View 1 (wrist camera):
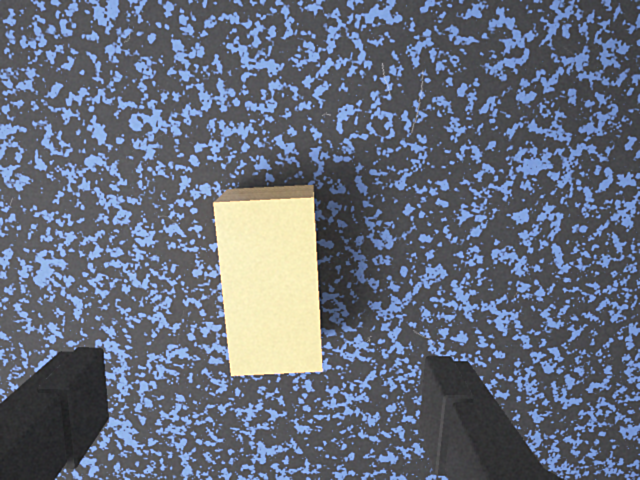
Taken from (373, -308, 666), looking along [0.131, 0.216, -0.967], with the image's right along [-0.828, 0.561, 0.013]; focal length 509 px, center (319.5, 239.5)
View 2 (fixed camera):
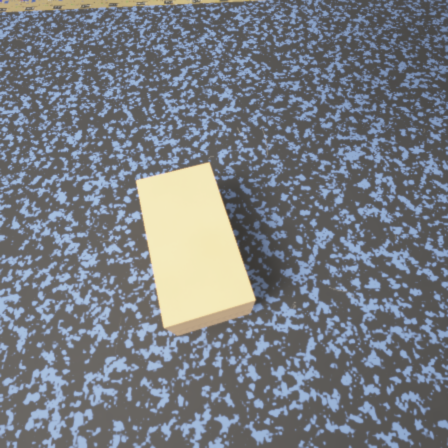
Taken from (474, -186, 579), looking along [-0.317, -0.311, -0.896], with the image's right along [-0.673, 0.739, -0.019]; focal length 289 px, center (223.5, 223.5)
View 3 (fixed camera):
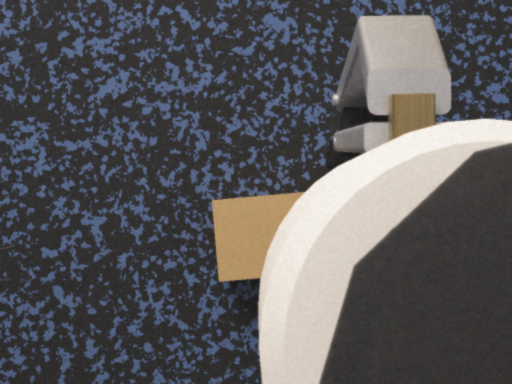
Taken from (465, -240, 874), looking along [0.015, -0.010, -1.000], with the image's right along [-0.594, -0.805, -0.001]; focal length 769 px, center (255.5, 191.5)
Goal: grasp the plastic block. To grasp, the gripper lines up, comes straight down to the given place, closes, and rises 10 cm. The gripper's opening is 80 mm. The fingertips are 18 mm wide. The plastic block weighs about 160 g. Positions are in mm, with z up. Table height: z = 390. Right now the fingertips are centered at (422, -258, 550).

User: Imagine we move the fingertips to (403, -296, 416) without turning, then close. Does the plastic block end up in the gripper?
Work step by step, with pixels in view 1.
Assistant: Open fingertips: (193, 160) and (357, 165)
Their height above the table: 26 mm
Way in: clear.
Between the pads: nothing. They close 5 mm to the side of it.
Answer: No.

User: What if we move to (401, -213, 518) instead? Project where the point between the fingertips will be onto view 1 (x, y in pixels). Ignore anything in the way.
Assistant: (403, 403)

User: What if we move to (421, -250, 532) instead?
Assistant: (287, 372)

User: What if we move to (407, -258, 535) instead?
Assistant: (312, 332)
